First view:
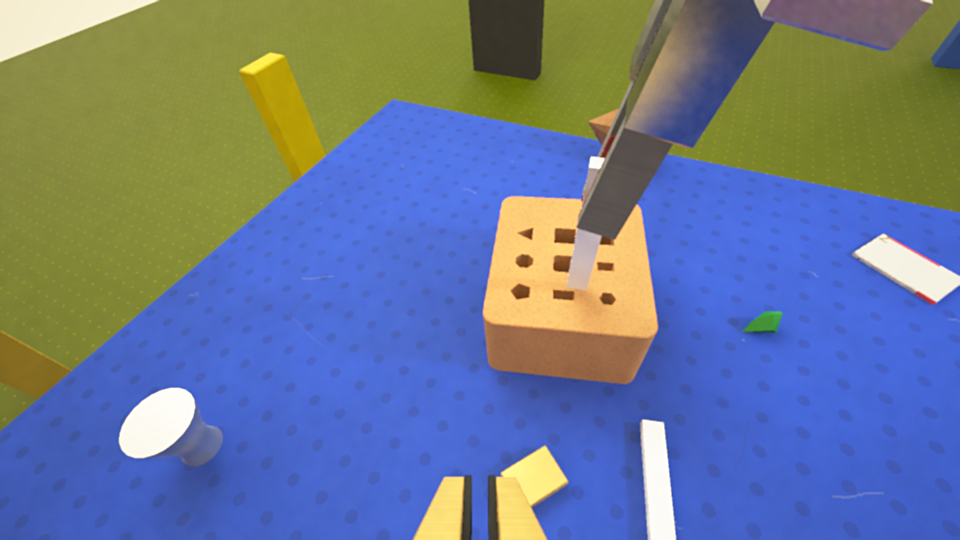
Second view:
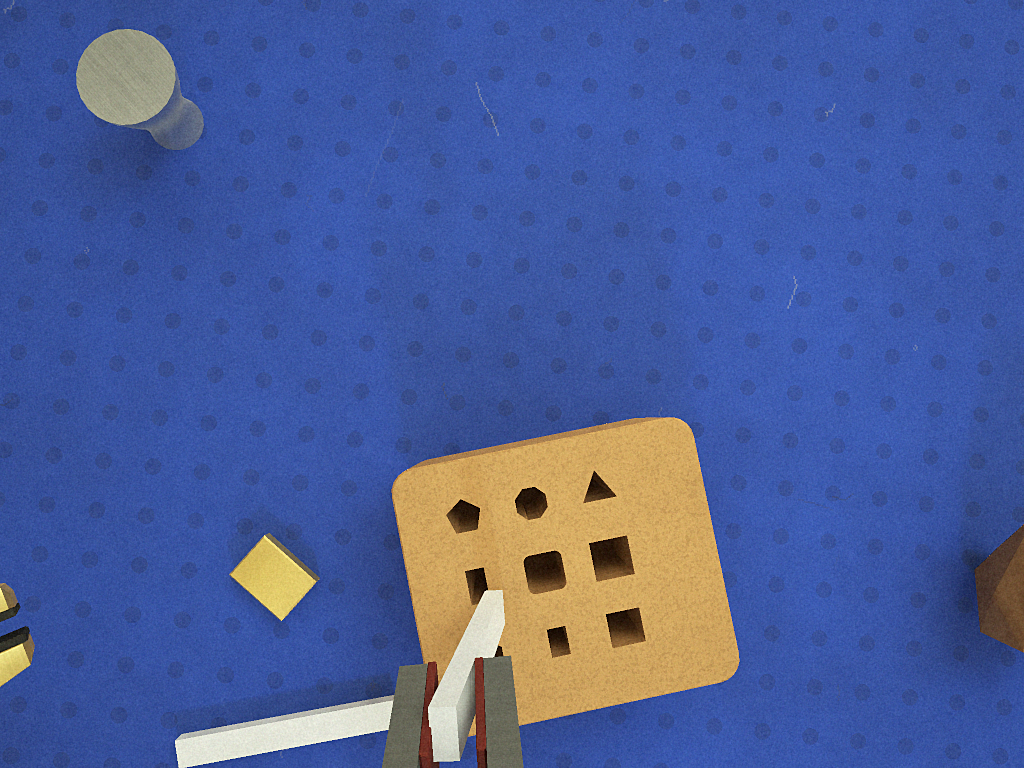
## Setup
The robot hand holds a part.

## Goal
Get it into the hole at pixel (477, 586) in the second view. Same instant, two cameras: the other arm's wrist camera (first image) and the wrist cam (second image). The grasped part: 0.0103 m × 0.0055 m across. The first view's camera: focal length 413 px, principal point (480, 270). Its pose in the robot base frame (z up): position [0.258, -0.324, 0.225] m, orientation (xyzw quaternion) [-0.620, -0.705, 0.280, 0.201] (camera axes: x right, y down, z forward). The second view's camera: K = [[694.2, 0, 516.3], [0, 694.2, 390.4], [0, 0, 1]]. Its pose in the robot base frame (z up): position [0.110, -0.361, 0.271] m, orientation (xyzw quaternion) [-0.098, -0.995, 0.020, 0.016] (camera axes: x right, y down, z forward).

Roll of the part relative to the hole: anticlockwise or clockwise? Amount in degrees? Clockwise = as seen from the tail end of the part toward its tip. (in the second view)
7 degrees clockwise
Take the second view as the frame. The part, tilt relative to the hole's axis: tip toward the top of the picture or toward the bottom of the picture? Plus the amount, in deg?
2 degrees up
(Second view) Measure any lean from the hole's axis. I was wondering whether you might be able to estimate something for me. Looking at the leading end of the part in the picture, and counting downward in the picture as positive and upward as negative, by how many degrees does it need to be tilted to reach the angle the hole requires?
+2°
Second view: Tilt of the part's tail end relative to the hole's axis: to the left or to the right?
Left
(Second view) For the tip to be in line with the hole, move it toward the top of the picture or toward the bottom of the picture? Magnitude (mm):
5 mm up
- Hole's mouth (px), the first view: (563, 295)
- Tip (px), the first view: (577, 284)
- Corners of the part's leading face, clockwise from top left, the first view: (567, 278), (587, 281), (586, 290), (566, 287)
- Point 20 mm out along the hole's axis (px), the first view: (567, 270)
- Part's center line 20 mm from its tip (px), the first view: (582, 262)
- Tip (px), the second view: (495, 607)
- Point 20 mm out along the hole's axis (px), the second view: (475, 603)
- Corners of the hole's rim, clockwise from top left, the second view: (464, 571), (483, 567), (490, 601), (471, 605)
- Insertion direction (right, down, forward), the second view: [-0.03, 0.04, 1.00]
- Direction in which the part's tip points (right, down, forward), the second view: [0.09, 0.01, 1.00]
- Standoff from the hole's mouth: 4 mm
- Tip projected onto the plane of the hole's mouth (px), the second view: (495, 603)
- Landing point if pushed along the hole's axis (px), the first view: (576, 289)
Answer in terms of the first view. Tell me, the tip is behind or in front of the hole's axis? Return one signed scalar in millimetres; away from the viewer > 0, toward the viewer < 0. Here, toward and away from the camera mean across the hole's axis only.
5
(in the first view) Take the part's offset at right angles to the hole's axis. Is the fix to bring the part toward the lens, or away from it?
Toward the lens, 5 mm.
